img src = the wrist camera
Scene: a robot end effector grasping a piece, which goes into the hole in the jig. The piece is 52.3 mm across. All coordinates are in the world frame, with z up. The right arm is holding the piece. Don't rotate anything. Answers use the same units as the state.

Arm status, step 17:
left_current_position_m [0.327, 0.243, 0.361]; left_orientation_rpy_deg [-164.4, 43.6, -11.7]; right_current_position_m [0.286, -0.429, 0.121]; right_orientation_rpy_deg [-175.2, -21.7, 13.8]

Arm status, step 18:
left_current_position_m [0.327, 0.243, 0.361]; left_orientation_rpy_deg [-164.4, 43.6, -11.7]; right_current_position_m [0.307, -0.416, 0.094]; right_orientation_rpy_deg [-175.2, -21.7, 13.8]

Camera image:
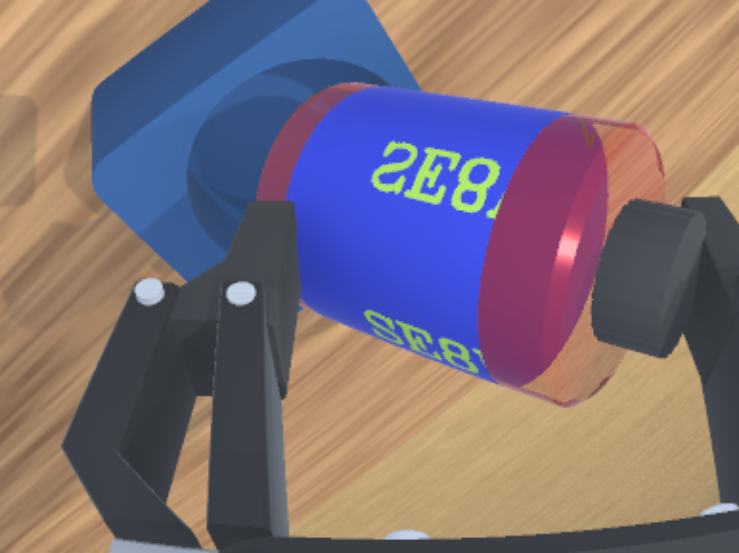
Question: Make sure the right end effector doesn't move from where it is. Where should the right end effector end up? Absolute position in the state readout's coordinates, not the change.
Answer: [0.307, -0.416, 0.094]

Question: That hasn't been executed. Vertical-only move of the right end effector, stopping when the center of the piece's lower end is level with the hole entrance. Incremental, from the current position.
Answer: [0.000, 0.000, -0.014]

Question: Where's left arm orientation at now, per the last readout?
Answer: [-164.4, 43.6, -11.7]
